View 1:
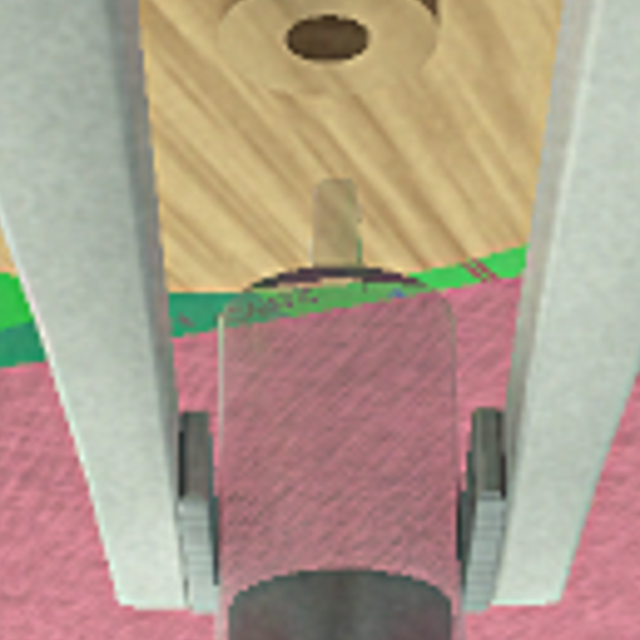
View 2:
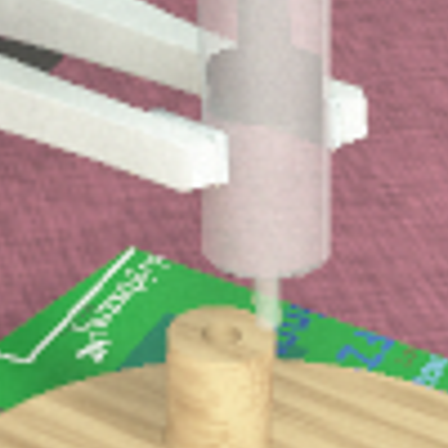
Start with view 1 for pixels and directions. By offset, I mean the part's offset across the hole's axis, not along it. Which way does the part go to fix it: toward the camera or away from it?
Toward the camera, 9.9 mm.

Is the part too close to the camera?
No.

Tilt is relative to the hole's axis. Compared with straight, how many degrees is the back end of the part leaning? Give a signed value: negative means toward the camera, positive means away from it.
-5.0°

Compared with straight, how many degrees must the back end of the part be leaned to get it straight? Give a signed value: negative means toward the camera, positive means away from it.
+5.0°
